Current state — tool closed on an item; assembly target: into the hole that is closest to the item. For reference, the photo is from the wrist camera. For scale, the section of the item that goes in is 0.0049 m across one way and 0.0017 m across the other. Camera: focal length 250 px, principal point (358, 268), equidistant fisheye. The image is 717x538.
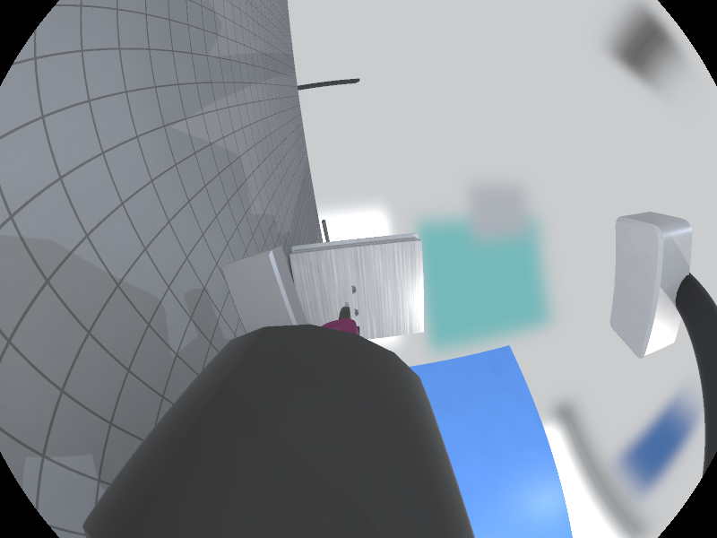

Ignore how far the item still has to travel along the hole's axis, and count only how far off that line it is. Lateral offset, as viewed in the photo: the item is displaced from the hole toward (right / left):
Left
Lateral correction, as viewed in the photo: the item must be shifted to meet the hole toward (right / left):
Right
